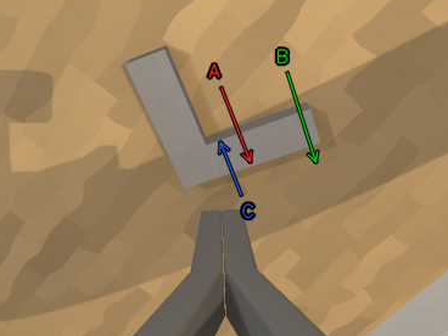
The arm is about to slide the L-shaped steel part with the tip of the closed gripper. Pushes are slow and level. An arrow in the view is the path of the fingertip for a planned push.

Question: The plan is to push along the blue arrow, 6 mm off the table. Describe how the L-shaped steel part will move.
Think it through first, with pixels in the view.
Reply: The push goes from (241, 195) to (220, 142).
In the view, it goes mostly up.
The center of mass is at (213, 129).
The push's line passes through the center of mass.
Pushing up, through the center of mass, slides it with almost no turn.
Answer: It slides along with almost no turn.
